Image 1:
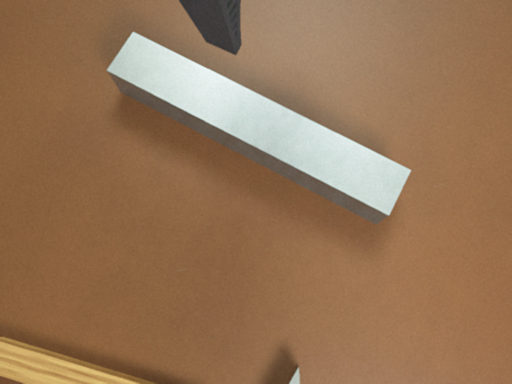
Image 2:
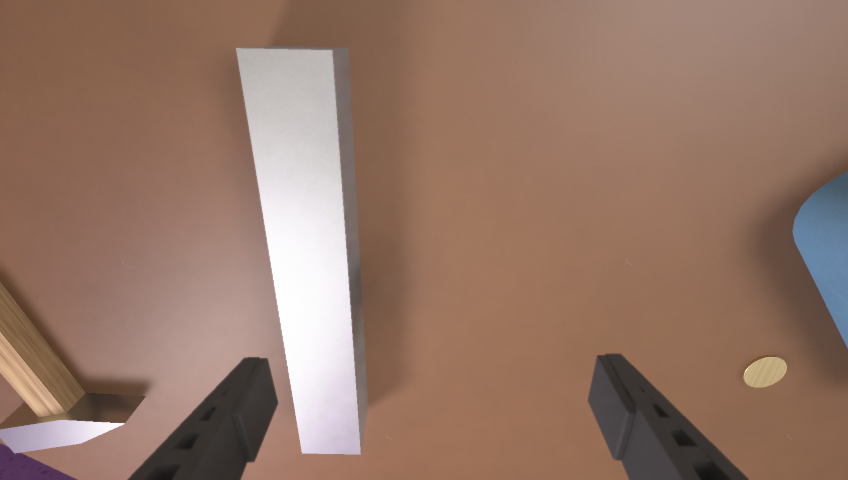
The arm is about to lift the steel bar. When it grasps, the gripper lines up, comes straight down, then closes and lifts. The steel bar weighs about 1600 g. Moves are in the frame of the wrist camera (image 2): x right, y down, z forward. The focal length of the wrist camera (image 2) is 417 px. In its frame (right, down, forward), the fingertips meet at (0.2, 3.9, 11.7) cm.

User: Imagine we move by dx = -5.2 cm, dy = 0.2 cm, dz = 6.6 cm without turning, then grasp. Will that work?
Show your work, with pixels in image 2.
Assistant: Open fingertips: (209, 334) and (411, 332)
Their height above the table: 4.1 cm
Way in: clear.
Between the pads: nothing. They close 0.9 cm short of it.
Answer: No
